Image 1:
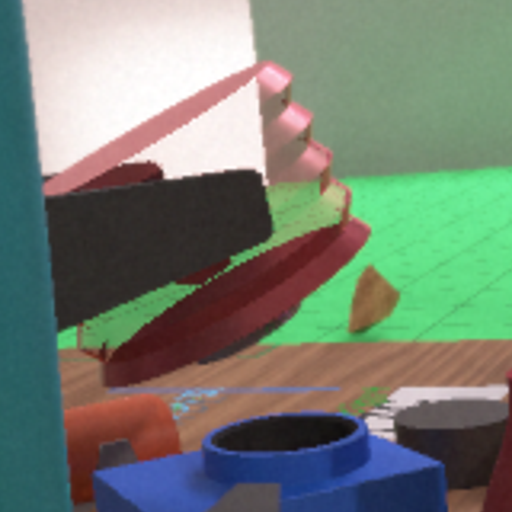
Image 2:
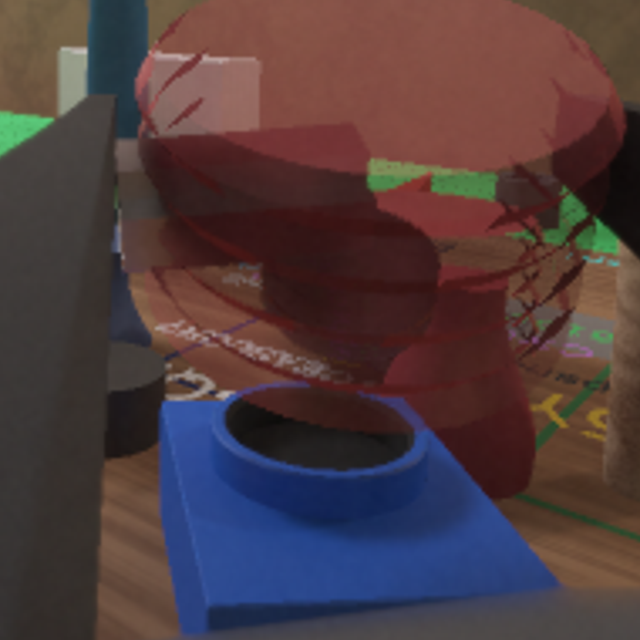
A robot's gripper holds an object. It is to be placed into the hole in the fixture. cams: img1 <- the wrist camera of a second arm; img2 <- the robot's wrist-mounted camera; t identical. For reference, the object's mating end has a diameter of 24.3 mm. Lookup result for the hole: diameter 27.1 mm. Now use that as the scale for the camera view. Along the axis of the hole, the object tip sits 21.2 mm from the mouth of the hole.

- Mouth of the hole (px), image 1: (284, 432)
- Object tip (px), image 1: (248, 331)
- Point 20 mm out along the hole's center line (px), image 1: (274, 331)
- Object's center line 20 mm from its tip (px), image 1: (195, 237)
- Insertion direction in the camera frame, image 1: [0.10, 0.94, 0.32]
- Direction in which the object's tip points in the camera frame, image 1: [0.48, 0.80, 0.37]
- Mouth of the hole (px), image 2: (317, 423)
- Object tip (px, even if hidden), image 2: (345, 303)
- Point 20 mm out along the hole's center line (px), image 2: (322, 298)
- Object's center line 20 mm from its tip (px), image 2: (356, 190)
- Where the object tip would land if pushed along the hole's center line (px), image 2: (339, 441)
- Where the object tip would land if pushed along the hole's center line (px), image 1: (260, 439)
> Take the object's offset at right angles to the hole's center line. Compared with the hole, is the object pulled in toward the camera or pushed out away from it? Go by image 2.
Pulled in
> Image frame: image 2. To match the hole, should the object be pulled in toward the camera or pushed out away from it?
Pushed out
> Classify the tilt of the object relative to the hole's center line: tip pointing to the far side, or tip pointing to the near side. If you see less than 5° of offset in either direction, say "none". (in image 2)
Far side
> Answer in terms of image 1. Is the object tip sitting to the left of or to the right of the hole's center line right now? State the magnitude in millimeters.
4.9 mm left
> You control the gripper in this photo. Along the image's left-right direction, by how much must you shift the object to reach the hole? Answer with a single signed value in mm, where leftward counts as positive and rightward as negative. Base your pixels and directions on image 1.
-4.9 mm
